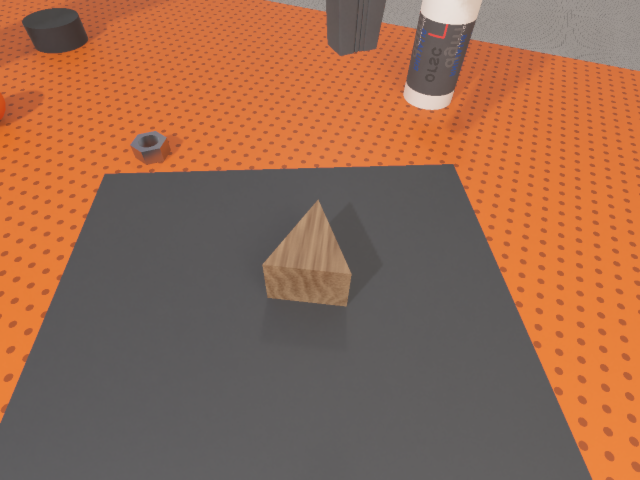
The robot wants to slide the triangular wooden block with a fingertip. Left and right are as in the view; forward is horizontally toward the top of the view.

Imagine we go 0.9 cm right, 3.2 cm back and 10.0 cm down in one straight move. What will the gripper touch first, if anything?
Nothing
